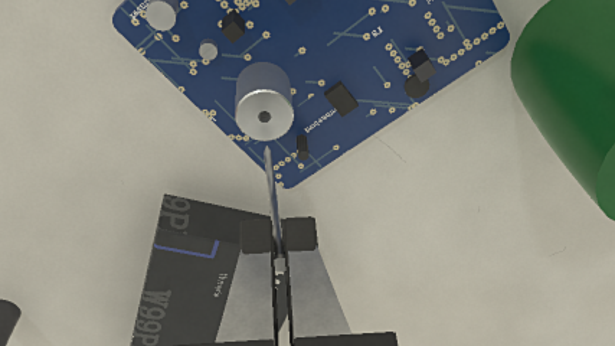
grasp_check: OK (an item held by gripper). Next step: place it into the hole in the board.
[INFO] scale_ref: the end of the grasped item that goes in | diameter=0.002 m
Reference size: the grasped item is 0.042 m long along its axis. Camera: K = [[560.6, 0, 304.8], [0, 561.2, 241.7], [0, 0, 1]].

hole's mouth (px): [264, 117]
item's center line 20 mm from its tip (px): [272, 196]
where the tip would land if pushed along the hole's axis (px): [266, 142]
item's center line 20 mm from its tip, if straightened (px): [268, 194]
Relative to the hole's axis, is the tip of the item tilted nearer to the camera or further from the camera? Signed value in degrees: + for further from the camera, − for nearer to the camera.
-2.4
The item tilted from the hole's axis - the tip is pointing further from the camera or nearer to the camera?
nearer
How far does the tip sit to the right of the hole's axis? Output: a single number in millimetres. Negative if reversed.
0.3
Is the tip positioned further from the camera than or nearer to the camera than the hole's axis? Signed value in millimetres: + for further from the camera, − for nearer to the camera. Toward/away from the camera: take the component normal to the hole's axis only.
7.5
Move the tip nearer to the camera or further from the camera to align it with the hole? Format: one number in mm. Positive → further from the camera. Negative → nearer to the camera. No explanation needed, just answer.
-7.5
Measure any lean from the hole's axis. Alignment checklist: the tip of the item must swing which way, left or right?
right
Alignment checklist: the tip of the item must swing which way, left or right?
right
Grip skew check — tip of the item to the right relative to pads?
no
